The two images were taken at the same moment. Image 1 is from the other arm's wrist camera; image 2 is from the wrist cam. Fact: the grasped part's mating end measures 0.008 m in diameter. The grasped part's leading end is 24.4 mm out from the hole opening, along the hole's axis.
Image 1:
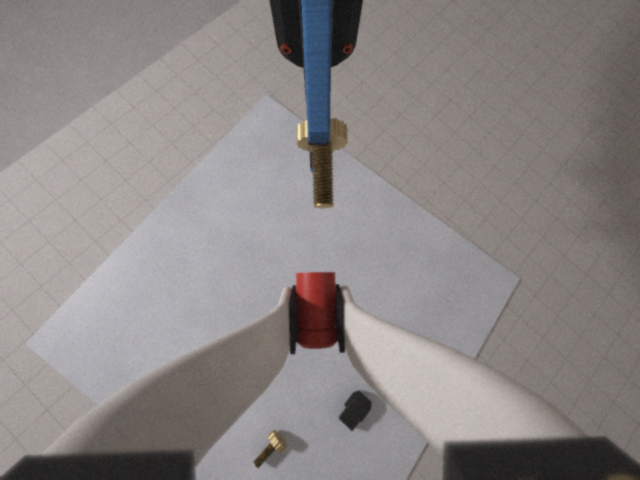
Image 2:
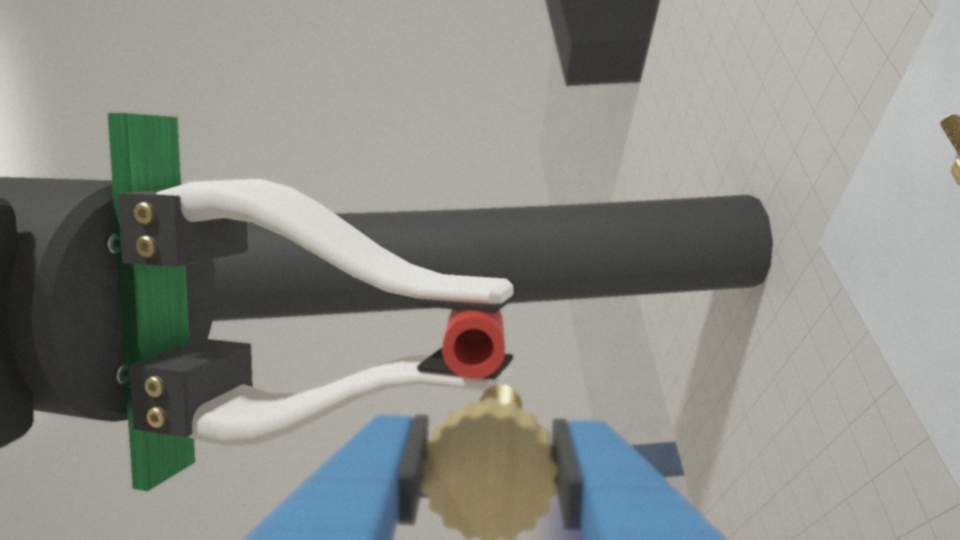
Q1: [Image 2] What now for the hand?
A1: Tilt the grasped part's back end 4° right, pivoting on its tip. Move the grasped part 5.4 mm left and 3.5 mm towards the camera. Then push it straight in.
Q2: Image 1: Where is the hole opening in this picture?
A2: (315, 272)
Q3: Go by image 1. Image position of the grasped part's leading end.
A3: (323, 206)
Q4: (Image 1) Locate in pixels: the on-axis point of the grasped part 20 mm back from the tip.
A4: (322, 153)
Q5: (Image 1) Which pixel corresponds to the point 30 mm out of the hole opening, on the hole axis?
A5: (313, 187)
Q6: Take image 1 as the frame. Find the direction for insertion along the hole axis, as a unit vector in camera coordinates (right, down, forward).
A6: [0.02, 0.99, -0.13]
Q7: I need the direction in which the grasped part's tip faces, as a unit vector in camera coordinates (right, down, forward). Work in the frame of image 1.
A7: [0.02, 1.00, -0.06]
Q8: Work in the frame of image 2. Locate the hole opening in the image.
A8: (473, 348)
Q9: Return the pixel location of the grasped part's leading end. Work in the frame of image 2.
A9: (500, 404)
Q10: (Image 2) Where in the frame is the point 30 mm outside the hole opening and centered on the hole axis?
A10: (470, 395)
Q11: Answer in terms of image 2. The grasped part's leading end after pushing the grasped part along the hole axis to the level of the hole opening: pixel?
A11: (498, 364)
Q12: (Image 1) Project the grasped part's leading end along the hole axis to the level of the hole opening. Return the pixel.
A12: (325, 272)
